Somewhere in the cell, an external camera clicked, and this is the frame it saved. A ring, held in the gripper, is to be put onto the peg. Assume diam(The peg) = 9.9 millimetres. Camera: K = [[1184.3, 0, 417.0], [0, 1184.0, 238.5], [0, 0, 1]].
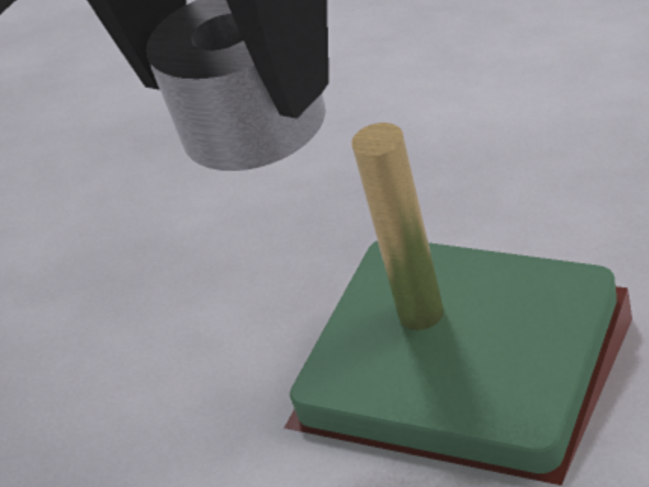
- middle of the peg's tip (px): [377, 138]
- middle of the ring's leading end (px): [254, 123]
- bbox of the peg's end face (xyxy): [351, 122, 403, 155]
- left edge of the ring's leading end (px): [182, 144]
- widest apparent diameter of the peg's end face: 52 px
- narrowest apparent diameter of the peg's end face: 31 px
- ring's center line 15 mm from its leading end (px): [230, 53]
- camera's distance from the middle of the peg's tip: 22.3 cm
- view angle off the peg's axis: 53.3°
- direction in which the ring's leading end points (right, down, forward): [0.17, 0.72, 0.67]
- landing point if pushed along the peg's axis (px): [273, 182]
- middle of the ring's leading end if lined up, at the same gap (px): [362, 79]
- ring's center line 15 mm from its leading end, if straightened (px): [230, 53]
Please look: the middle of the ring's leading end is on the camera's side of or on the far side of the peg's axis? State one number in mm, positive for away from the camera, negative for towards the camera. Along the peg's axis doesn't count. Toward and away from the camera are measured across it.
-4
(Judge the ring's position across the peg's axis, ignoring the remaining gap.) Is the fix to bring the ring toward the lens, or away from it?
Away from the lens, 4 mm.
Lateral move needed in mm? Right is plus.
21 mm
